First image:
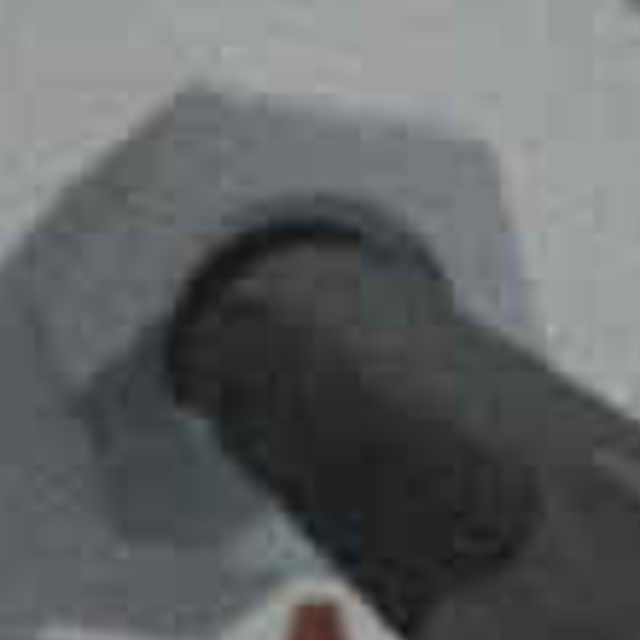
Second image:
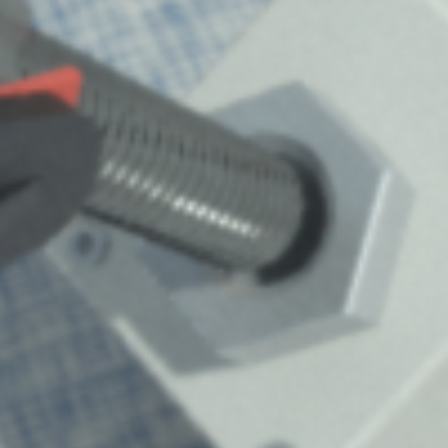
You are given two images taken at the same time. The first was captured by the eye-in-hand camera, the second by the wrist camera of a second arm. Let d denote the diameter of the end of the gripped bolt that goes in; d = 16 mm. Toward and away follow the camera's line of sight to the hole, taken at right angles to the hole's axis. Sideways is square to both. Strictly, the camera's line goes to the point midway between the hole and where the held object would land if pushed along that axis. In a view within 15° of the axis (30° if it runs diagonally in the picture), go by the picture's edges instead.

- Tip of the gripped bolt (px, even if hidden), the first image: (310, 361)
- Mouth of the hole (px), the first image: (297, 350)
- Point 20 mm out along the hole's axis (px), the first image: (380, 420)
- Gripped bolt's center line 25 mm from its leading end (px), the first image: (421, 455)
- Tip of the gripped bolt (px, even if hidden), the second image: (246, 210)
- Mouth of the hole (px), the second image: (258, 215)
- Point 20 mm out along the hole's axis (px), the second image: (183, 181)
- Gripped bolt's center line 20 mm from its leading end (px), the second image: (169, 175)
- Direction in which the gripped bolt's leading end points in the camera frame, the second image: [0.39, 0.20, 0.90]
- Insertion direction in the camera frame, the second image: [0.39, 0.20, 0.90]
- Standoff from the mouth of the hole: 3 mm
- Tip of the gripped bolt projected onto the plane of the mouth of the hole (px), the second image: (258, 215)
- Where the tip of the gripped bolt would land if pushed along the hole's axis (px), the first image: (297, 350)
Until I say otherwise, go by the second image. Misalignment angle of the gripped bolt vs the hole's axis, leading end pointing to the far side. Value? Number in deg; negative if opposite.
0
